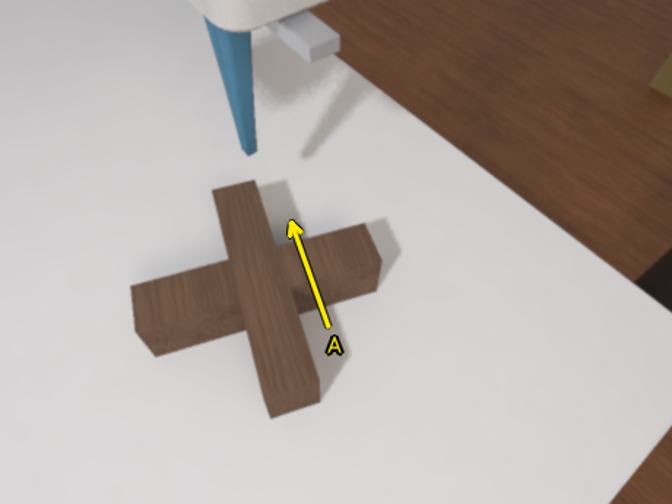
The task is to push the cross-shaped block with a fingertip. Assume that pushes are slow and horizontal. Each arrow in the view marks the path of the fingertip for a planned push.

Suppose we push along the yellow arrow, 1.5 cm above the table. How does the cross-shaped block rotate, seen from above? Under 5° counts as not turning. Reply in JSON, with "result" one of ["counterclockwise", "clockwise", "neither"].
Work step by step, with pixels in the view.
The push goes from (328, 326) to (291, 223).
In the view, it goes mostly up.
The center of mass is at (262, 288).
The push's line passes right of the center of mass.
Pushing up, right of the center of mass, turns it counterclockwise.
Answer: {"result": "counterclockwise"}
